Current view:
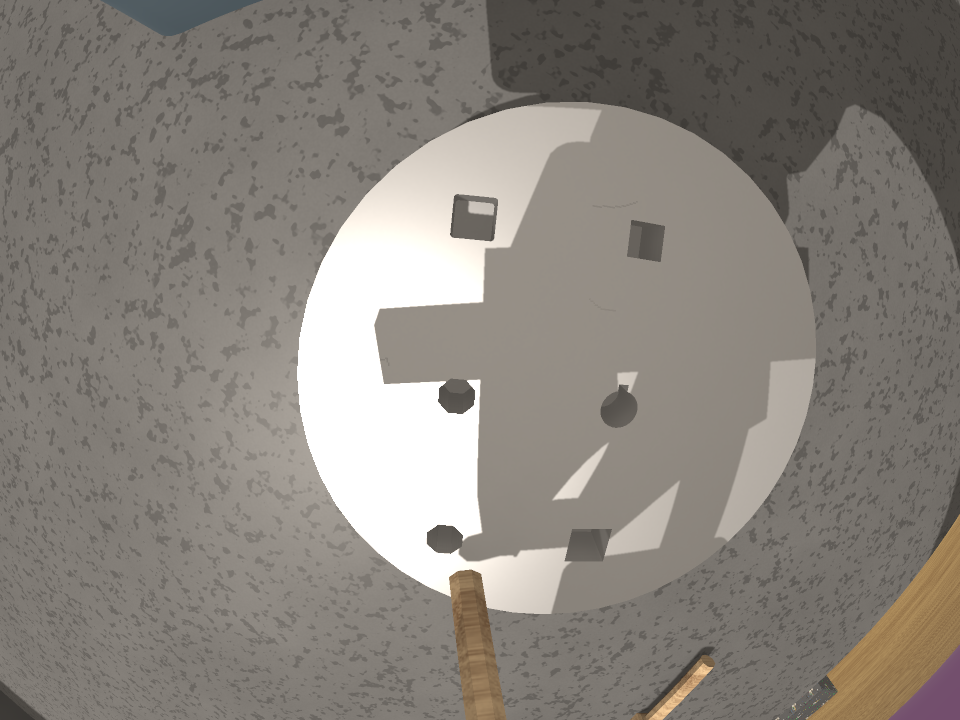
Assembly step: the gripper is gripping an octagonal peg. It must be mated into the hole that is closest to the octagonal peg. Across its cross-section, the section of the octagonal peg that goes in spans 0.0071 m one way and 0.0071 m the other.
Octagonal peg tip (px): (465, 579)
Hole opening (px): (444, 539)
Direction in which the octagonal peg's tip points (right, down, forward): [-0.13, -0.48, 0.87]
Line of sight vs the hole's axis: 36.5 deg
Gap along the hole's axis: 8 mm
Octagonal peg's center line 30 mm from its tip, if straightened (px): (466, 686)
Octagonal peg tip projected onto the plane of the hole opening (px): (465, 558)
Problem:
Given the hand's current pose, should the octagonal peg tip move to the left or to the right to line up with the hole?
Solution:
Left
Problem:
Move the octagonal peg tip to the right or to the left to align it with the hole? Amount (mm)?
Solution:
Left, 5 mm
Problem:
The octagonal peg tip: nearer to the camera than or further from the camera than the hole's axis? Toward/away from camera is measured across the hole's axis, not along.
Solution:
Further
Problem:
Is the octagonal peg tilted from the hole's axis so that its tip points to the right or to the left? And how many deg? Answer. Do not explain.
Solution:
Left, 6.5 deg
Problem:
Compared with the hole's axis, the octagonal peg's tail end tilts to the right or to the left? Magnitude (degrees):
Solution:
Right, 6.5 deg
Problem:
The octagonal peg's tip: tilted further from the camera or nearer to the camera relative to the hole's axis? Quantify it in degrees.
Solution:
Nearer, 14.2 deg
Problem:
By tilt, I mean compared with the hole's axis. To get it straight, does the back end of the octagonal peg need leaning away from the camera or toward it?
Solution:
Toward the camera
